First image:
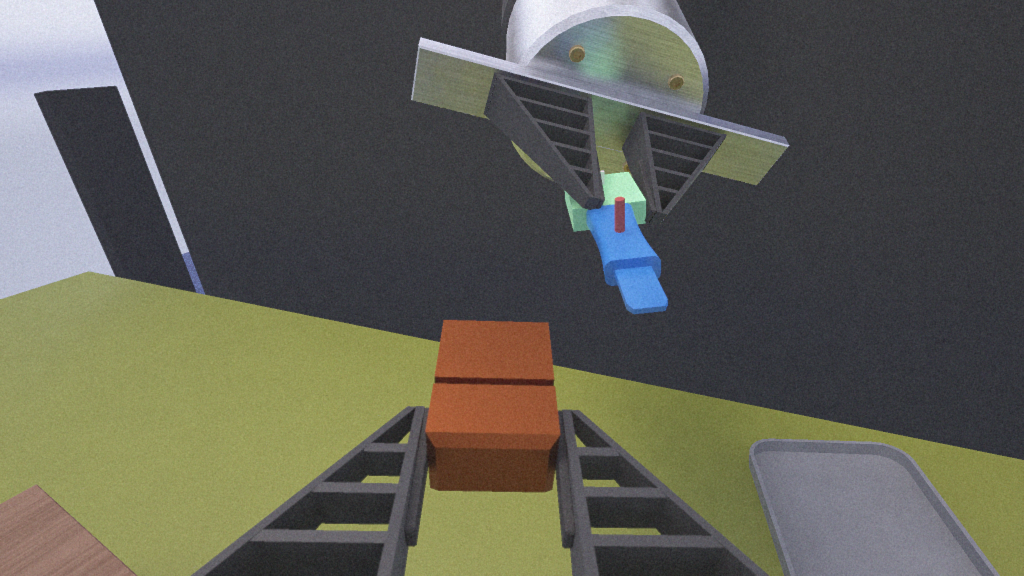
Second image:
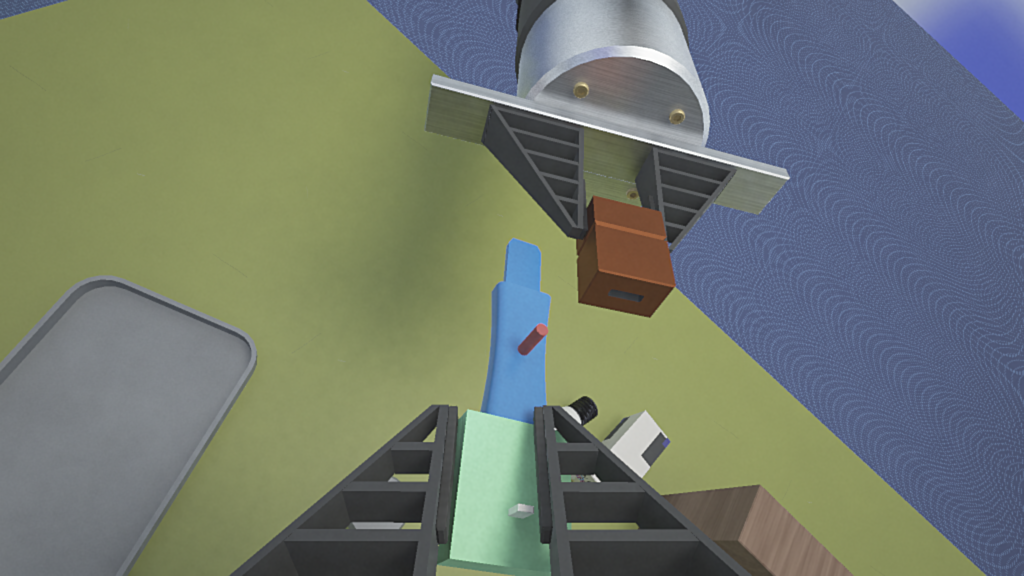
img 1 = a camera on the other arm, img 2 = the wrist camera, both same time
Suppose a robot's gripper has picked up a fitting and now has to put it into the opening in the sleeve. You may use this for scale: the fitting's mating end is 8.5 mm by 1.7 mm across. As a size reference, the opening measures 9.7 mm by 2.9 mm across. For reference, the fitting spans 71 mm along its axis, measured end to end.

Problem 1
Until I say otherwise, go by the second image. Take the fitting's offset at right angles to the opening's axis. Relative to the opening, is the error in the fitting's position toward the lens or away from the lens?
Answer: Toward the lens
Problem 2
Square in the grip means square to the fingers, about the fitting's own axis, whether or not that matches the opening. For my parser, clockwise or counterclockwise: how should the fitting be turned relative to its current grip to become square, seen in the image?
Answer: counterclockwise
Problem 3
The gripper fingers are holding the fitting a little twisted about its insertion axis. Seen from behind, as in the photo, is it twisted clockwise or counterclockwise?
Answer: Clockwise
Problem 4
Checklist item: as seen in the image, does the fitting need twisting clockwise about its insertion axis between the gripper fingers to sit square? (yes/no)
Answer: No
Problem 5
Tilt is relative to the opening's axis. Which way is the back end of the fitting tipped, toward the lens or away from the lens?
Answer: Away from the lens
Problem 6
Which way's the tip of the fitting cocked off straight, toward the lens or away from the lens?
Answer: Toward
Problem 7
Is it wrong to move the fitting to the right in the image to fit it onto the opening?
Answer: No
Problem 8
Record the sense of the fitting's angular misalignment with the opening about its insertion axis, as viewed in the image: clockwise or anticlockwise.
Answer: clockwise
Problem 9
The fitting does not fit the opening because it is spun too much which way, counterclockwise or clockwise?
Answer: clockwise
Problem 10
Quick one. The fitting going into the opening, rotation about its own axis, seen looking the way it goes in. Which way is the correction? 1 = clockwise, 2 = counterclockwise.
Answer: 2
